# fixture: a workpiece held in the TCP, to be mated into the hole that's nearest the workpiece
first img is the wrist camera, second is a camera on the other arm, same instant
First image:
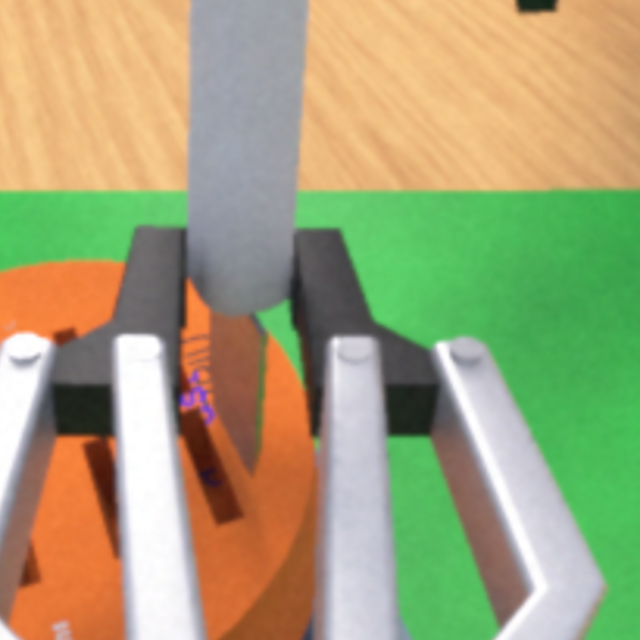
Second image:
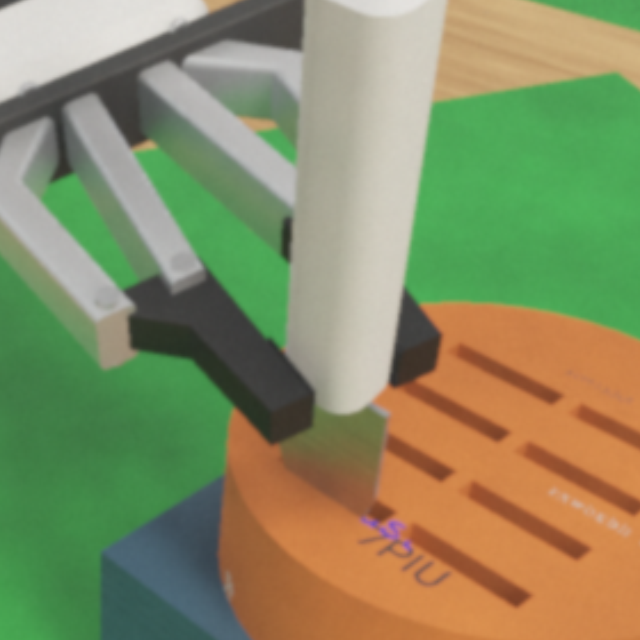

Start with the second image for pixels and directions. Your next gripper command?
Swing the workpiece's top 13.0 degrees to the far side, pivoting on its tip. Turn it 2.9 degrees clockwise, as seen from its top. Move the workpiece 2.0 mm right and 5.2 mm to the far side. Then push it straight in.

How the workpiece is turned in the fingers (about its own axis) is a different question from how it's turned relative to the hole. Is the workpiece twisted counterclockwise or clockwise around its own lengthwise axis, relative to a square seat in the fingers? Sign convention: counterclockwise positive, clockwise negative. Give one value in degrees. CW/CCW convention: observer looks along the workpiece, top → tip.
18.8

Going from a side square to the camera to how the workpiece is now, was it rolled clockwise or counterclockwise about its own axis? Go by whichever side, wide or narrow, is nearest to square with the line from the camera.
clockwise
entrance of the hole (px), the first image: (207,463)
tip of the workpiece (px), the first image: (232,441)
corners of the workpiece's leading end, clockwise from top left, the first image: (213,408), (216,408), (253,476), (250,476)
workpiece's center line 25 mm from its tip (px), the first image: (236,329)
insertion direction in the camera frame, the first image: [0.11, 0.79, 0.60]
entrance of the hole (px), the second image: (335,485)
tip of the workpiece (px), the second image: (323,492)
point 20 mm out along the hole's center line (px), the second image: (348,404)
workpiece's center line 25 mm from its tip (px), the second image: (332,410)
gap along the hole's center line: 2.2 mm
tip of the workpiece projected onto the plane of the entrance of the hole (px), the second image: (322,500)
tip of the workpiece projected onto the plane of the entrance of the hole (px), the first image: (234,448)

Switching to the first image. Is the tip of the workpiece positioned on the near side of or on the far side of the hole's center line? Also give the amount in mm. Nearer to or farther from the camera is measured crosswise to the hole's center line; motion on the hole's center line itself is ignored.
far side, 2.0 mm

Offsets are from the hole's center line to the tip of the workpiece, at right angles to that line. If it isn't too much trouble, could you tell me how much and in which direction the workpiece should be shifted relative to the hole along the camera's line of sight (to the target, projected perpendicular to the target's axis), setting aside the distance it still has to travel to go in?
2.0 mm toward the camera

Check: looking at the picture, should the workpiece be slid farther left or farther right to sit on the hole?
Farther left

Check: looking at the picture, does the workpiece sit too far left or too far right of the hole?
Too far right
